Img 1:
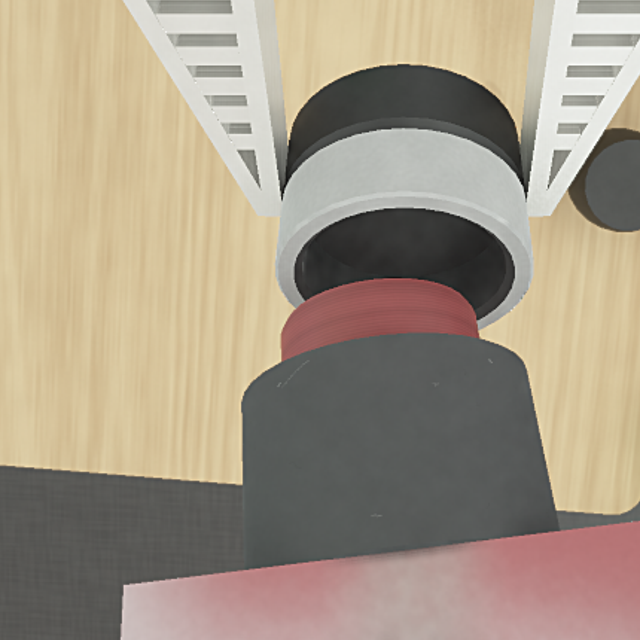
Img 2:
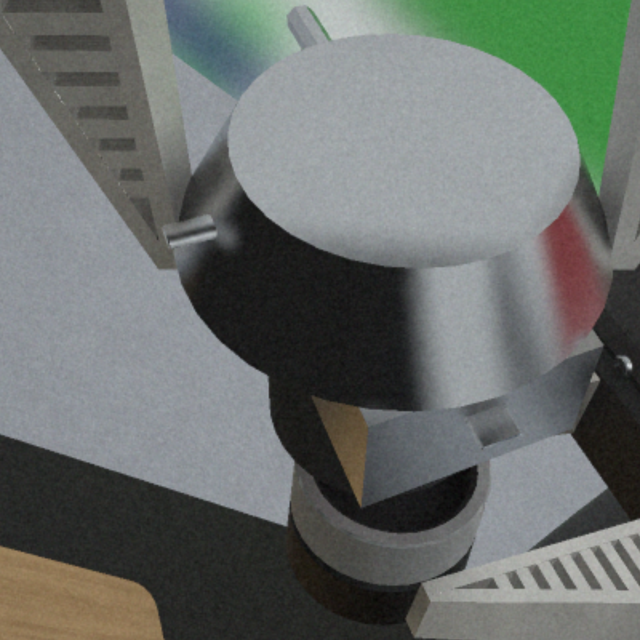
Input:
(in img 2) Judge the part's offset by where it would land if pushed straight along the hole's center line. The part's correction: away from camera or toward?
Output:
Toward the camera.

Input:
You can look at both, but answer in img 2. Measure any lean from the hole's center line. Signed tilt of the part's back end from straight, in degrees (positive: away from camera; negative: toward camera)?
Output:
-9°

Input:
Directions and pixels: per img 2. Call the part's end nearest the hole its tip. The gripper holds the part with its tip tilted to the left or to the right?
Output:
The tip is tilted to the right.

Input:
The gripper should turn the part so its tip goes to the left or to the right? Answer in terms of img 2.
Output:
So the tip goes to the left.

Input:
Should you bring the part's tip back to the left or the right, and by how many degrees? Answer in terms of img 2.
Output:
The left, 3°

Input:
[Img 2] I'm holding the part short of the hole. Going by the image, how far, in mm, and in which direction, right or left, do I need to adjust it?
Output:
3.9 mm, right

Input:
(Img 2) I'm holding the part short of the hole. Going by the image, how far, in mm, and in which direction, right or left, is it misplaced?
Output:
3.9 mm, left
